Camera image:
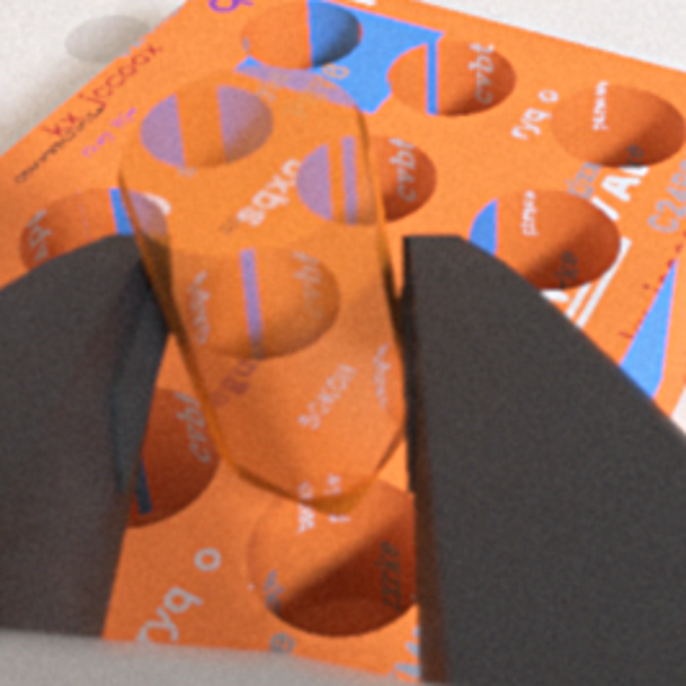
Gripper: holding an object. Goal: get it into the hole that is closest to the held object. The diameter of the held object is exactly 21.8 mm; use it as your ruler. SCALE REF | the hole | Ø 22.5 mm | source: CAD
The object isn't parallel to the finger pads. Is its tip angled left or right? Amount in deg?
Right, 7°
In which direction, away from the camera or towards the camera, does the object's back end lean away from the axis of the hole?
Towards
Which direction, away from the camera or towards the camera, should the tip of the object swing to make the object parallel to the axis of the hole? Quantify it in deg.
Towards, 8°
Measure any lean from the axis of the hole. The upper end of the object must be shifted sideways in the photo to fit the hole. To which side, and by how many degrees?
Right, 6°
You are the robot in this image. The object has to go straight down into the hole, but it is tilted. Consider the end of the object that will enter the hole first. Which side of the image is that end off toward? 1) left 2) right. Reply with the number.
2
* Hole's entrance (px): (341, 551)
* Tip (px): (338, 495)
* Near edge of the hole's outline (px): (347, 637)
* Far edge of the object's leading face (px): (336, 473)
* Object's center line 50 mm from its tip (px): (260, 215)
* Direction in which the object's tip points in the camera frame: [0.13, 0.72, 0.68]
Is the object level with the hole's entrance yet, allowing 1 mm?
No
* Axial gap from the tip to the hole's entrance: 9.8 mm
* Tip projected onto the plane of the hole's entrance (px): (341, 548)
